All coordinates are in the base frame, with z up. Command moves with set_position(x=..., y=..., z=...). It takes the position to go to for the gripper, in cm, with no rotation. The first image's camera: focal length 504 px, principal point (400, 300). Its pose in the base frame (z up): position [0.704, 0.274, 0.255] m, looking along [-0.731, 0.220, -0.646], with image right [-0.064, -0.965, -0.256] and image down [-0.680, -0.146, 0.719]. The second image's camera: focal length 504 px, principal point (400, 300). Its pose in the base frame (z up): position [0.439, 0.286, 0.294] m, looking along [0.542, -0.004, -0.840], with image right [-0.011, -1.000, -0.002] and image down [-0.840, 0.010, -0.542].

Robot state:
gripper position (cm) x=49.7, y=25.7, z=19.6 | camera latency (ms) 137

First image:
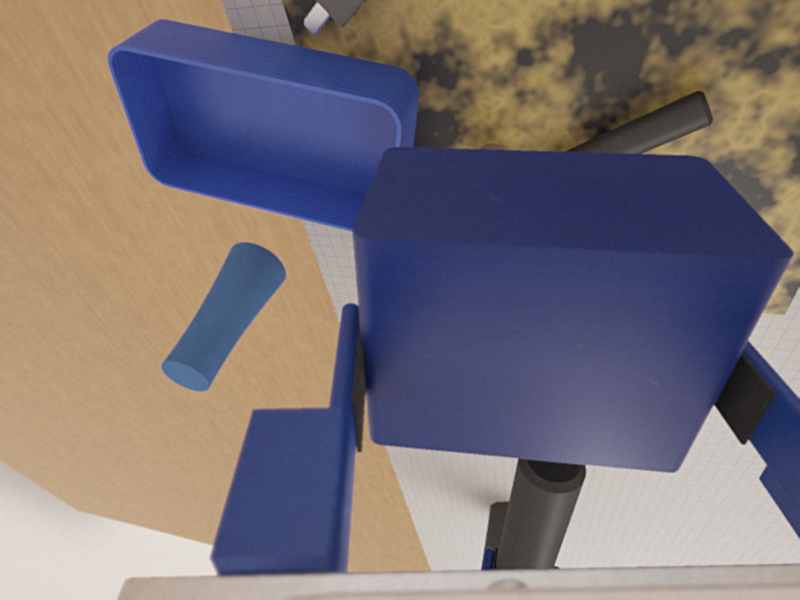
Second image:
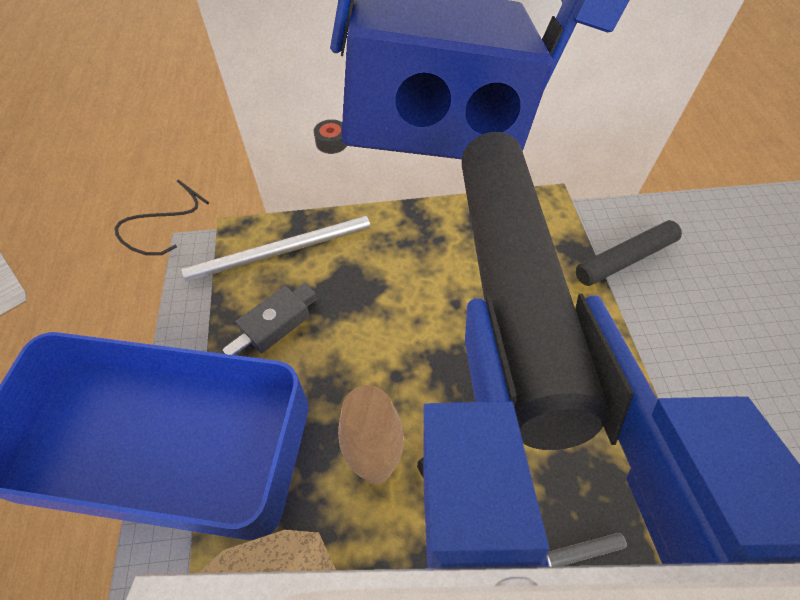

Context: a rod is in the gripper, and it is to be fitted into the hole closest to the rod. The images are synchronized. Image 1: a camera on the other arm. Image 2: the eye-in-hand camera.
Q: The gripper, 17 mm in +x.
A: set_position(x=51.4, y=25.7, z=19.6)

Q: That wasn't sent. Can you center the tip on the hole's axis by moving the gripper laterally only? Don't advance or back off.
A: set_position(x=49.7, y=25.3, z=19.8)
